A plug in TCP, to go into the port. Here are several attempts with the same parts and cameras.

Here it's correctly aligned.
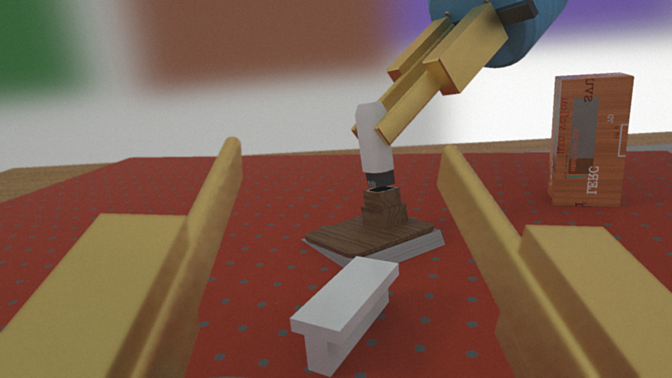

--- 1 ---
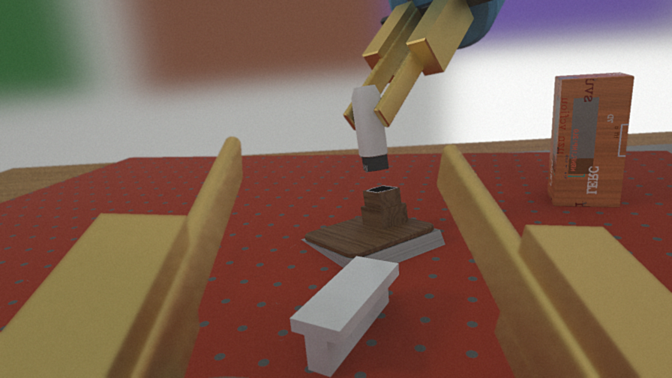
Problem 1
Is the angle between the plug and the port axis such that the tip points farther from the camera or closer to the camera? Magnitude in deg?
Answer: 0°
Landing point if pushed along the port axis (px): (378, 189)

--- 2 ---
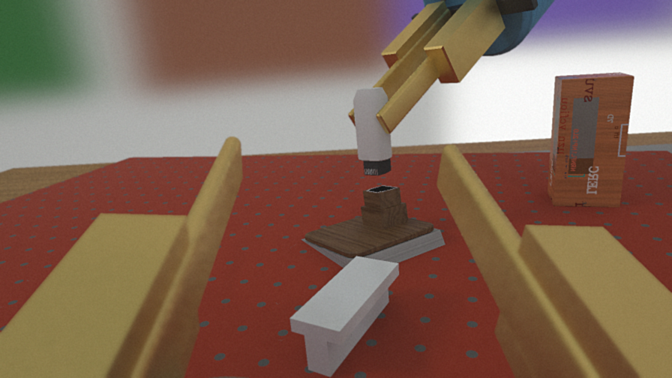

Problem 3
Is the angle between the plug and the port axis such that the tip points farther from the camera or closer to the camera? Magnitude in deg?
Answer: 4° farther
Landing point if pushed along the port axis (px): (378, 190)

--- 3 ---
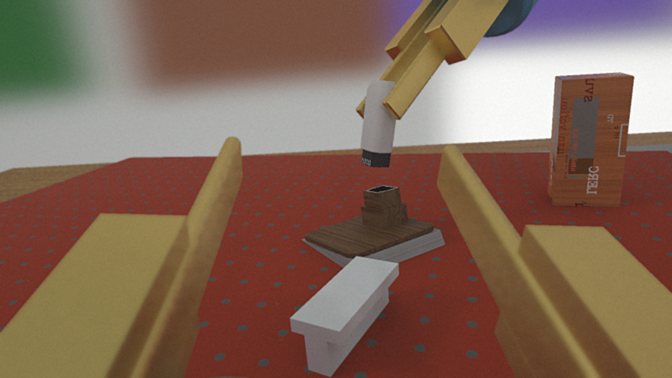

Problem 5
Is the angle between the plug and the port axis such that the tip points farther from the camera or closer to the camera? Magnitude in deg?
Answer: 2° farther
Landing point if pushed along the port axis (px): (377, 189)

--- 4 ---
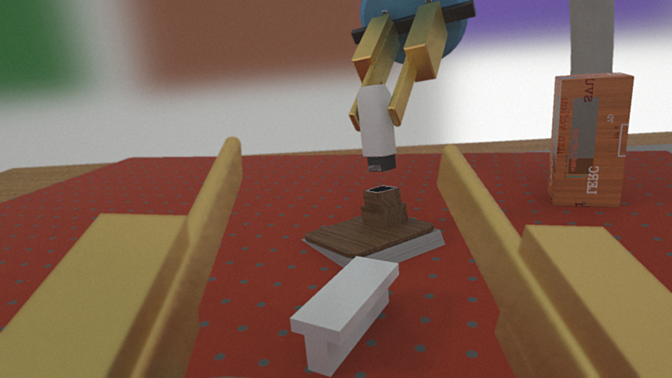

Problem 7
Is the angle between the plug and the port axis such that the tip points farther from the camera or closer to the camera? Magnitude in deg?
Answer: 1° closer
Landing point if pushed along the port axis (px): (383, 189)

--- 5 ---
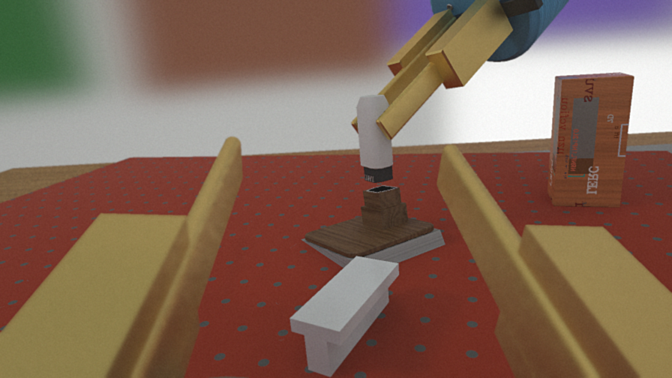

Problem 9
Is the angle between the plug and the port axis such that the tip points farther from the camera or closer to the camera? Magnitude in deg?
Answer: 5° farther
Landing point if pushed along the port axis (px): (379, 190)

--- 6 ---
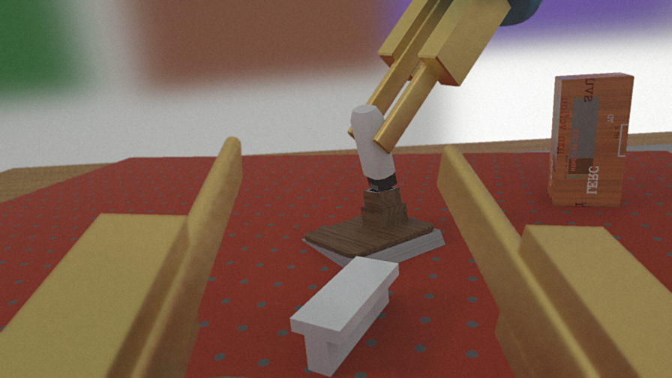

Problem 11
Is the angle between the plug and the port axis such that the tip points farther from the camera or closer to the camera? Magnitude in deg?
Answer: 17° farther
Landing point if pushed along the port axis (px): (382, 189)

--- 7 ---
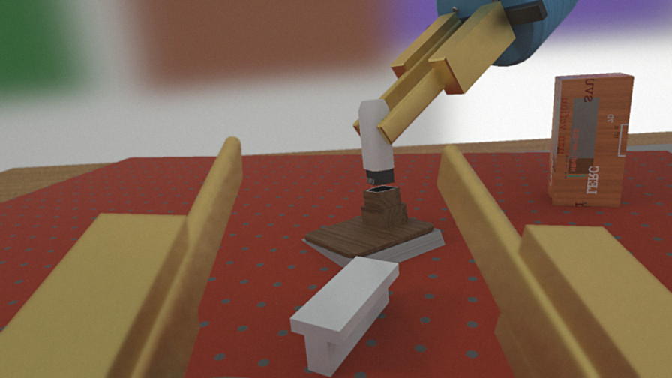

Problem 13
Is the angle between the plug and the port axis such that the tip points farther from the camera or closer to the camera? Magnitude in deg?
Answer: 3° farther
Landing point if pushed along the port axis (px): (380, 189)
